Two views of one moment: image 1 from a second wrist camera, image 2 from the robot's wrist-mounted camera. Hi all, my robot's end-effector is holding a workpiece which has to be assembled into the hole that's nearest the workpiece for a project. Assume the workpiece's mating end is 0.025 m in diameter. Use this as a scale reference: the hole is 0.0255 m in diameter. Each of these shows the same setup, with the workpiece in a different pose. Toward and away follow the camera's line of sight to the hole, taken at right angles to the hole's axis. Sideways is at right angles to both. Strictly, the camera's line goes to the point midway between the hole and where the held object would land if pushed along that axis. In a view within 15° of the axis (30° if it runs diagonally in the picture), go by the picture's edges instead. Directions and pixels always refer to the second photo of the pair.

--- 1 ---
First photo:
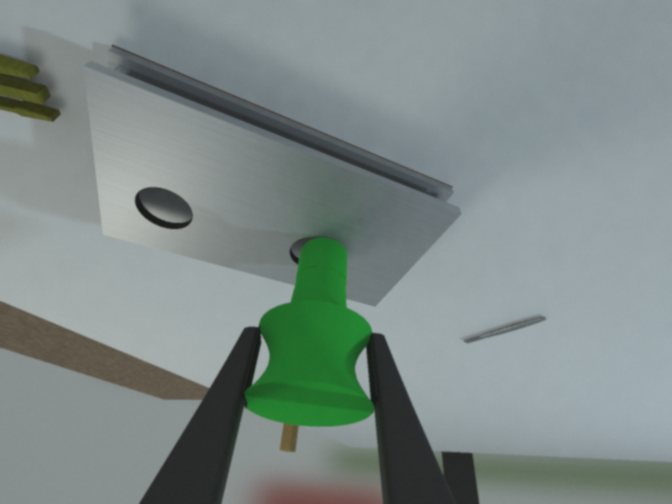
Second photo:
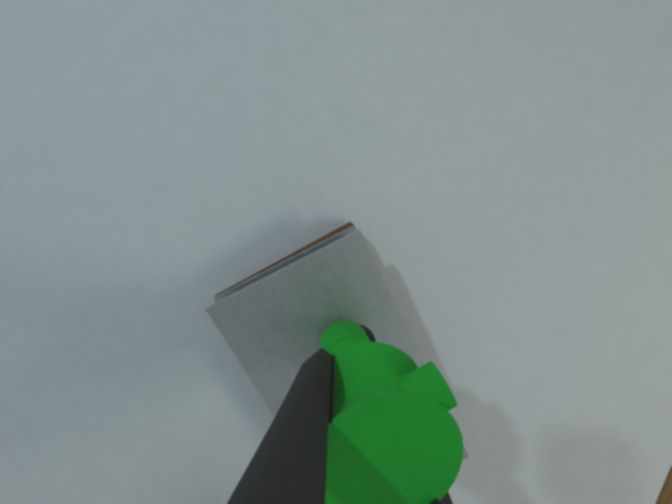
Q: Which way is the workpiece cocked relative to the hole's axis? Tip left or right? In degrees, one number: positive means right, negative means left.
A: -1.2
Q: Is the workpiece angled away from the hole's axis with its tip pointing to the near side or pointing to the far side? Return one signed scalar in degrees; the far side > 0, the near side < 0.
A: -1.7
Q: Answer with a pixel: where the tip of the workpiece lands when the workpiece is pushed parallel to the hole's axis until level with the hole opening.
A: (343,341)

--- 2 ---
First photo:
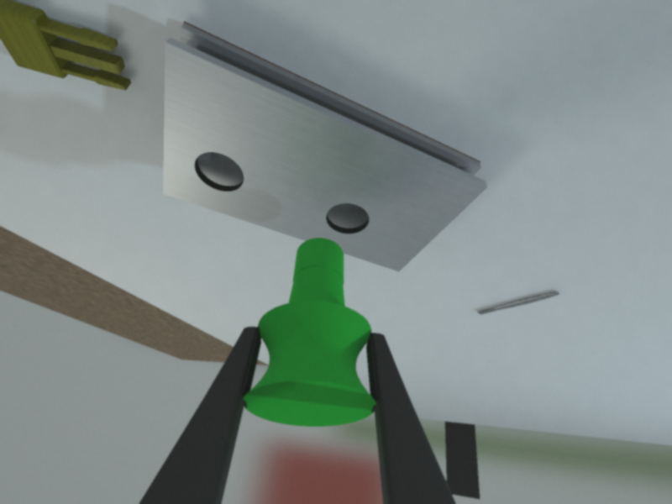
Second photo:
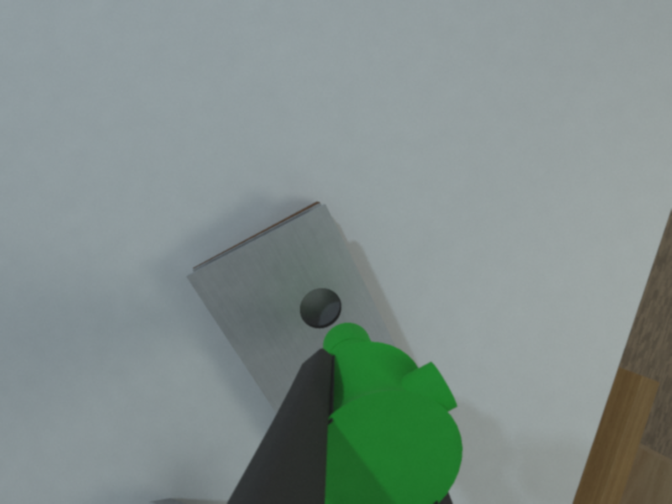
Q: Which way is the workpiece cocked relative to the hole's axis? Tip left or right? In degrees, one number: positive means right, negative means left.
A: 5.4
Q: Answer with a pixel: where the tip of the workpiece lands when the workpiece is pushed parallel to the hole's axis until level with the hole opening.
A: (334,323)

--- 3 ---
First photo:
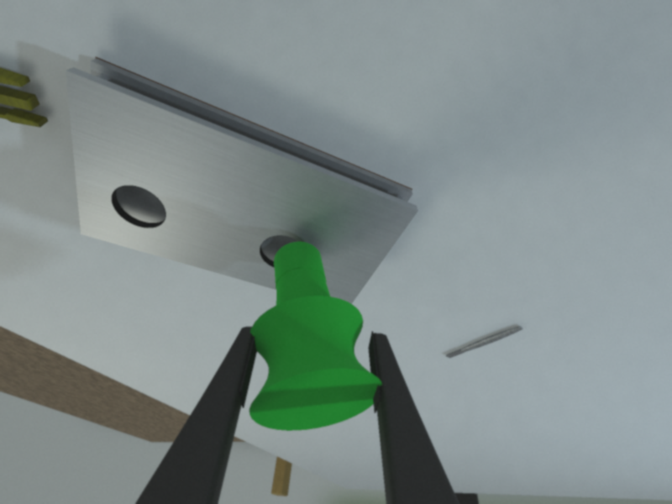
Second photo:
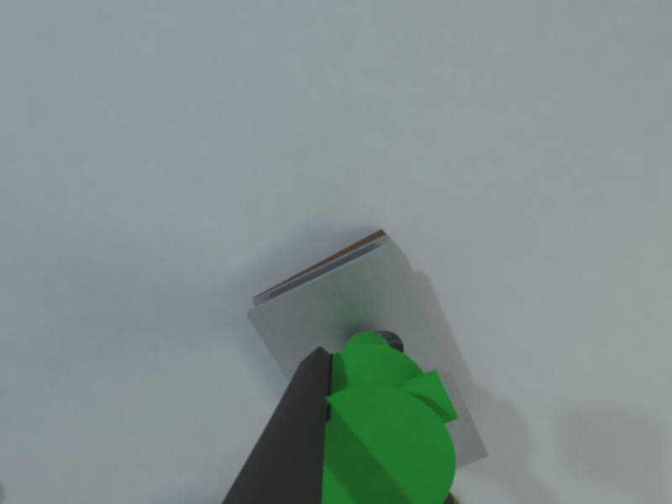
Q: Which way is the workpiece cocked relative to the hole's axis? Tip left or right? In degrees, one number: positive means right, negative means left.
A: 4.4
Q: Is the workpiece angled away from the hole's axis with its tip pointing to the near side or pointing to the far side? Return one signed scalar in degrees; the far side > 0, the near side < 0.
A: 10.3
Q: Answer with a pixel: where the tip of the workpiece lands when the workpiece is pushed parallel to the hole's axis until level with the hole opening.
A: (365,345)
